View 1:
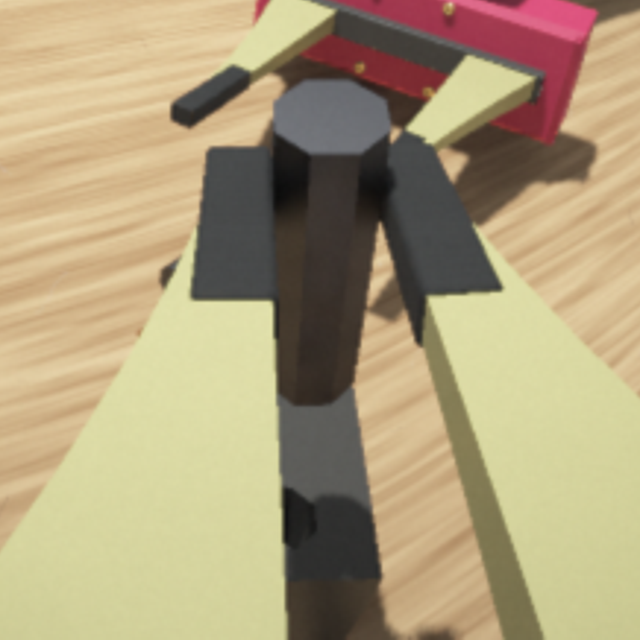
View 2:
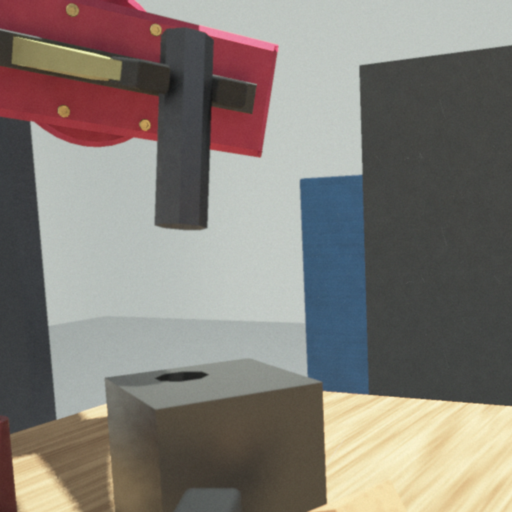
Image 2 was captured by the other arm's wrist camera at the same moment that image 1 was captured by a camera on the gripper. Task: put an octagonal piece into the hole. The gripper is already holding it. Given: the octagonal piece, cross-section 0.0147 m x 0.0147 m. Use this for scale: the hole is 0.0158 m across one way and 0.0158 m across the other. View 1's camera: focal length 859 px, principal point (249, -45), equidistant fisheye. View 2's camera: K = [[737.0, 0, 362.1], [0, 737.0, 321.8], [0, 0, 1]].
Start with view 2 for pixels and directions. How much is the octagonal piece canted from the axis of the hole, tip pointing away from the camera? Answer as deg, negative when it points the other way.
-7
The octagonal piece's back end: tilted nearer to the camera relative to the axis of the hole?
No
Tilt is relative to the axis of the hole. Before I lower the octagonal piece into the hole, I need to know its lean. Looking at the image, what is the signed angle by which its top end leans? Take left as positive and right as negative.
-5°
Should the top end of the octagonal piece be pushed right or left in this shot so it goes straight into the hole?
Left.
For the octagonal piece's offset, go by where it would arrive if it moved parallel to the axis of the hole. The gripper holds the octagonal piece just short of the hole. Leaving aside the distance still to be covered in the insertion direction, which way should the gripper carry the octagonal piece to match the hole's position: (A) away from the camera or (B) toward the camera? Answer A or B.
A
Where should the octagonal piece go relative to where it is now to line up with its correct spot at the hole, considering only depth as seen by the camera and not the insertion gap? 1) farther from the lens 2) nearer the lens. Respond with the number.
1
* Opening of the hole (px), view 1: (278, 517)
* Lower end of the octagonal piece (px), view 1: (310, 370)
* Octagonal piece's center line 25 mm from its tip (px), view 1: (318, 281)
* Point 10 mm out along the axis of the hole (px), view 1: (285, 495)
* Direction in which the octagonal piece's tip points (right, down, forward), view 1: [0.00, 0.88, 0.48]
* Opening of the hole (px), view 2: (182, 376)
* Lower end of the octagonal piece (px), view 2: (181, 226)
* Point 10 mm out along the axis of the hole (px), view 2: (180, 345)
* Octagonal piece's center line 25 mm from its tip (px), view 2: (183, 145)
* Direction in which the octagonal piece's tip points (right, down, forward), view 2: [-0.03, 1.00, -0.01]
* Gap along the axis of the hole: 46.9 mm
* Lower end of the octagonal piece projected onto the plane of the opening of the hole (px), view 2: (190, 377)
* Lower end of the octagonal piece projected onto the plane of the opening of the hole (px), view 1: (271, 501)
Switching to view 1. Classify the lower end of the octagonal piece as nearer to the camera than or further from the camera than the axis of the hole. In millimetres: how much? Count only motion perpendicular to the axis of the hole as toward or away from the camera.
Further, 3.5 mm
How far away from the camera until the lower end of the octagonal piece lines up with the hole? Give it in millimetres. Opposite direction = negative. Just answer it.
-3.5
